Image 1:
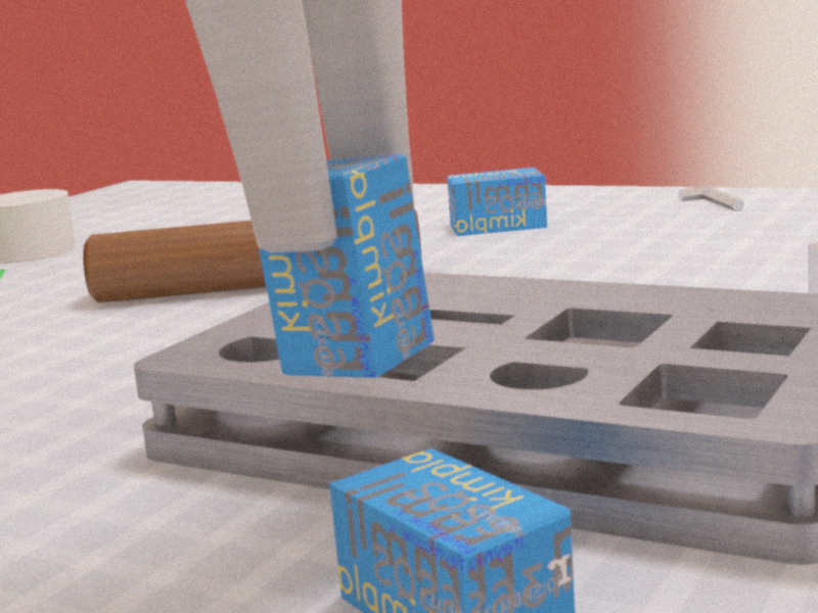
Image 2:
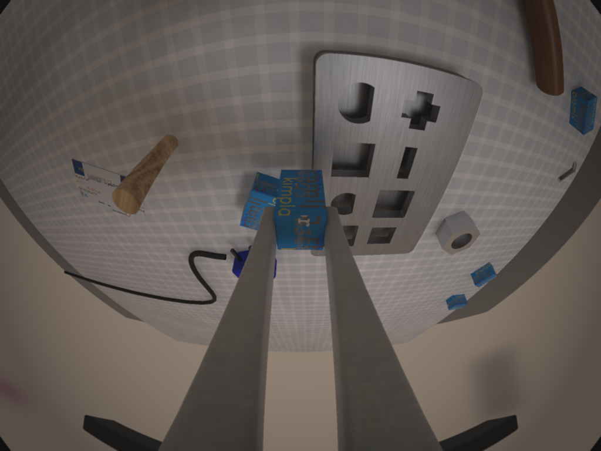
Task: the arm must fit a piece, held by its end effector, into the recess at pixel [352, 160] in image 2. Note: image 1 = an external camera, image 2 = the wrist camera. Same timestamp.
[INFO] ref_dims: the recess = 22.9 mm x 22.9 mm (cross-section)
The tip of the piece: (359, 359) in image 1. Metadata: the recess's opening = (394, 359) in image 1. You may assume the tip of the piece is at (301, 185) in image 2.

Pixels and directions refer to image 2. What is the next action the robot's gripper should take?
Swing the piece's tail end 4° farther from the camera, pivoting on its tip. Shift the piece 30.1 mm right and 4.6 mm closer to the camera. Then push it straight in.
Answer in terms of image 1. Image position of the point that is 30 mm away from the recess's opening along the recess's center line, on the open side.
(382, 222)
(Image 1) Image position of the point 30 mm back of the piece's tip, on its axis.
(333, 203)
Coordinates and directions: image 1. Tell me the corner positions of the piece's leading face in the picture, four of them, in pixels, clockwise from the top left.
(287, 375), (345, 342), (430, 343), (376, 378)
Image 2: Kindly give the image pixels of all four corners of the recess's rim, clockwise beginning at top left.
(333, 142), (375, 143), (368, 177), (330, 176)
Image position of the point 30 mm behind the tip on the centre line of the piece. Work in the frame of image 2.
(300, 224)
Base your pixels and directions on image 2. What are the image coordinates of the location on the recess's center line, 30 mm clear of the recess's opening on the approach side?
(363, 195)
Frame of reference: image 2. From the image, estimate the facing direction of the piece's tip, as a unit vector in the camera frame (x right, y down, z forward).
[0.02, -0.70, 0.72]
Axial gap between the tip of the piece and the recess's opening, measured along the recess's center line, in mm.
10.0 mm
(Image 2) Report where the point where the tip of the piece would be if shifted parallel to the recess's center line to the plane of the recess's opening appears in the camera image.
(301, 175)
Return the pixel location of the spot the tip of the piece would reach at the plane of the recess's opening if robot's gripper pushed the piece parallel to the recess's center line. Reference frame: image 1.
(364, 409)
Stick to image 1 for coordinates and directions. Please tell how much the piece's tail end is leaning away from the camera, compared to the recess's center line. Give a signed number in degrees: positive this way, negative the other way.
1
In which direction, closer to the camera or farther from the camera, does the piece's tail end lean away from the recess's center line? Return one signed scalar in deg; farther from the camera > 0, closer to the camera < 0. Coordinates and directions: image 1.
1
